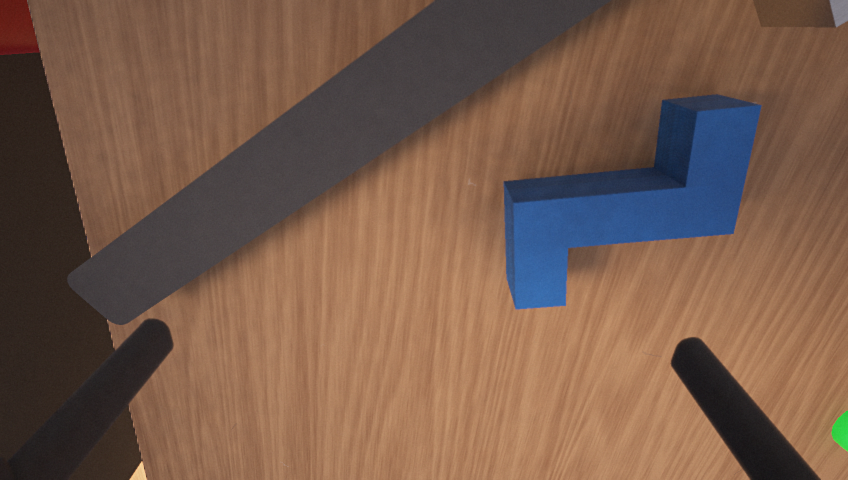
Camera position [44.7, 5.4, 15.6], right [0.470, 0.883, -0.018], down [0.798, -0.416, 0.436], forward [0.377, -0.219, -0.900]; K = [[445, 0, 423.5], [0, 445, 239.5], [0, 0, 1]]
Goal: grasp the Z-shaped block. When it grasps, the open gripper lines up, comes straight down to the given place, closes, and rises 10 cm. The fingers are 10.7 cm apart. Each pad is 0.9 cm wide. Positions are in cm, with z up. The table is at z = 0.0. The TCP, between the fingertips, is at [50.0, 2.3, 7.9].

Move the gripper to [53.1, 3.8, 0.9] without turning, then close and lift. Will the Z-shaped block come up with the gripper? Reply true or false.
true
